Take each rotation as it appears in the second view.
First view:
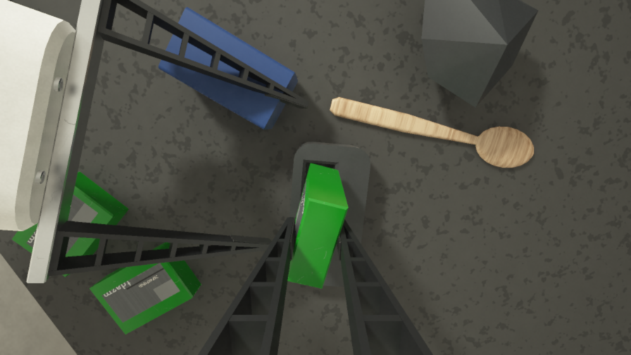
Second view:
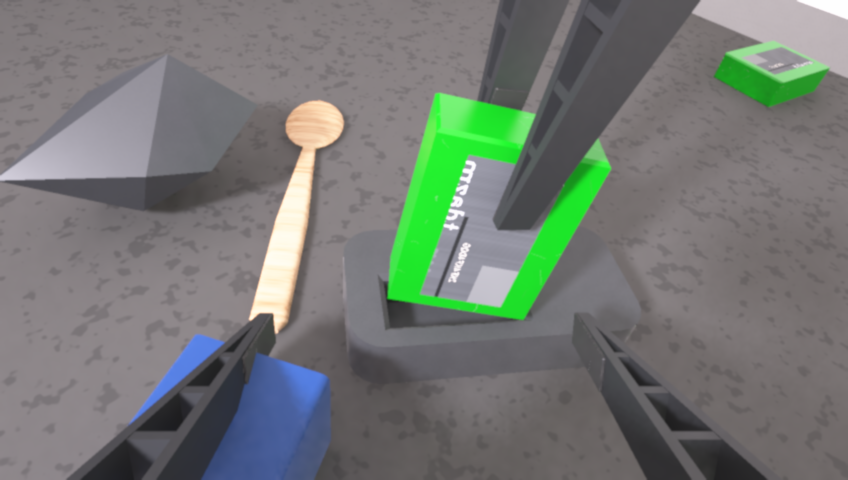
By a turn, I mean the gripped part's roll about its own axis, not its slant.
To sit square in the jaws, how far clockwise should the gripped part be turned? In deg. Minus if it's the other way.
-15
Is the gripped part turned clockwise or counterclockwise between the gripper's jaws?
clockwise
